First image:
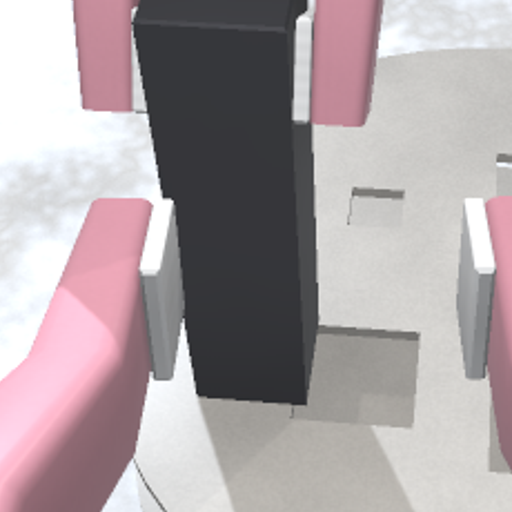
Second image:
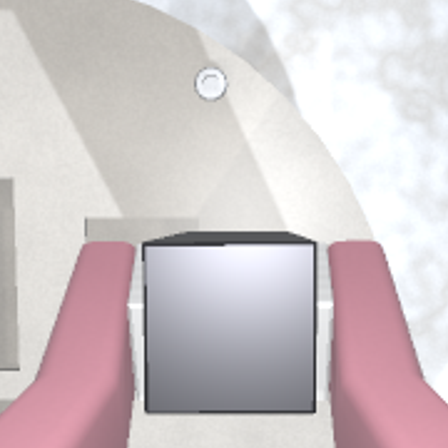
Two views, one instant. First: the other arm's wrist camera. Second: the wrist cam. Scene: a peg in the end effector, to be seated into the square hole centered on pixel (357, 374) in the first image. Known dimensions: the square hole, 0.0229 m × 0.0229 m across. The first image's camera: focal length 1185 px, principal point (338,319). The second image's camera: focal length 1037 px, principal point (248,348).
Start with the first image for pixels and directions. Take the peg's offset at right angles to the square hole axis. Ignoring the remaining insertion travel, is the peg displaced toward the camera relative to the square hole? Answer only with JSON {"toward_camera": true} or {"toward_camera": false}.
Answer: {"toward_camera": false}
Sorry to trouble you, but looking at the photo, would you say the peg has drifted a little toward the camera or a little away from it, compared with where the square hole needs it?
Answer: away
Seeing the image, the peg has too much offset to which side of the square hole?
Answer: The left
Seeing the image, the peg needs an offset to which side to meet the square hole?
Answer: The right
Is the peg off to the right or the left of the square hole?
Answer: It's off to the left.
